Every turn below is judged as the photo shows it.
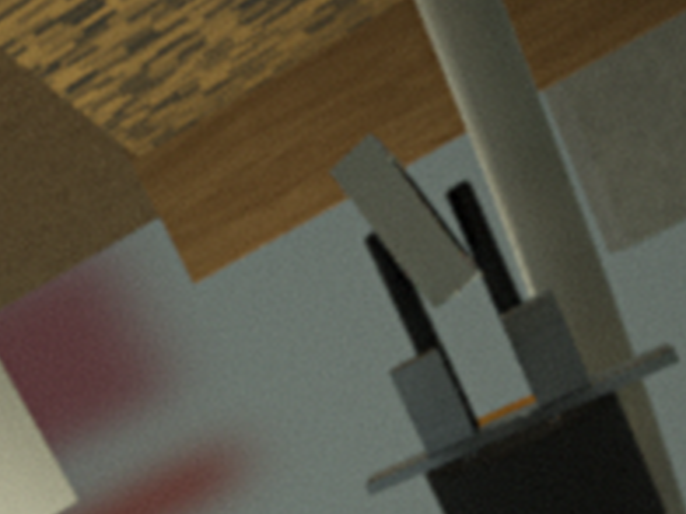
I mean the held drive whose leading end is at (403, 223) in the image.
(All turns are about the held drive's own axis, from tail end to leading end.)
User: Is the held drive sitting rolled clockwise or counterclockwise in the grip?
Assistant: counterclockwise

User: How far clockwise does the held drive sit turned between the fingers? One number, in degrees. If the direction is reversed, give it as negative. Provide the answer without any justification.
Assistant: -12
